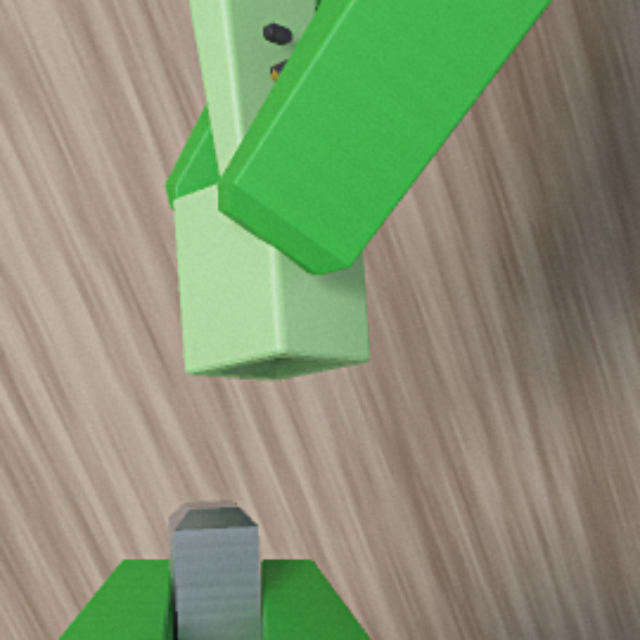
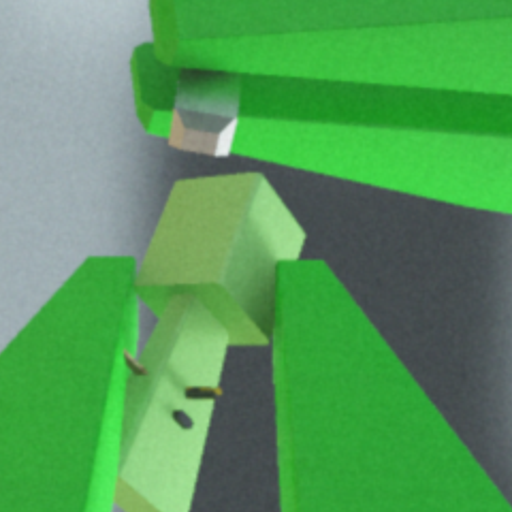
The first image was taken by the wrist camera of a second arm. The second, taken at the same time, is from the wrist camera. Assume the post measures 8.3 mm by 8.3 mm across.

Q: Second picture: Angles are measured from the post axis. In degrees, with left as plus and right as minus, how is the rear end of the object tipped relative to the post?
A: +11°
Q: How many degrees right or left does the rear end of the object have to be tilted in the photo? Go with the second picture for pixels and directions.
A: 11° right.
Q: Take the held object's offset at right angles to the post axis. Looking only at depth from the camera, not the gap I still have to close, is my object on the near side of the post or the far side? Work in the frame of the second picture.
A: It's on the near side.
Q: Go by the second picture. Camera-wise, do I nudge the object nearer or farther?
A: farther
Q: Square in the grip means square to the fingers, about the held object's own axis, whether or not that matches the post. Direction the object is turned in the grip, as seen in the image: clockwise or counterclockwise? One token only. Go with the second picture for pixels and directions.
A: counterclockwise
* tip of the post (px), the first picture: x=211, y=504
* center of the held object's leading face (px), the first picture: x=277, y=368
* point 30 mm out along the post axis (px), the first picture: x=199, y=188
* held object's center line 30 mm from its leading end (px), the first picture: x=255, y=41
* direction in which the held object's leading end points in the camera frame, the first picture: [0.07, 1.00, 0.03]
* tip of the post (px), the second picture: x=200, y=141
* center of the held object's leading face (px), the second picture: x=240, y=207
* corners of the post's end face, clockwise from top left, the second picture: x=184, y=128, x=220, y=134, x=215, y=155, x=180, y=149
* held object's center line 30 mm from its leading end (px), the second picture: x=161, y=420
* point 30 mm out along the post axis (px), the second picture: x=171, y=341
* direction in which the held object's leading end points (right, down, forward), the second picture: [0.29, -0.82, 0.49]
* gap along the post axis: 13 mm
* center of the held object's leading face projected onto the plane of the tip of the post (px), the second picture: x=251, y=122
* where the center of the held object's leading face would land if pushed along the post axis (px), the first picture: x=281, y=510
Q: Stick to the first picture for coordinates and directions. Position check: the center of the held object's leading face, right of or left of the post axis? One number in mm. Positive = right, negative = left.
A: 7
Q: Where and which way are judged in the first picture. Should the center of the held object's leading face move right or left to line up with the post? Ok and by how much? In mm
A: left, 7 mm
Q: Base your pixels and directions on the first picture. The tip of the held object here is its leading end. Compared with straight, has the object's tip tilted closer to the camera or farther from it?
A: Closer to the camera.
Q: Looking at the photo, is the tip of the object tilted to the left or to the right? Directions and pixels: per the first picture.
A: To the right.
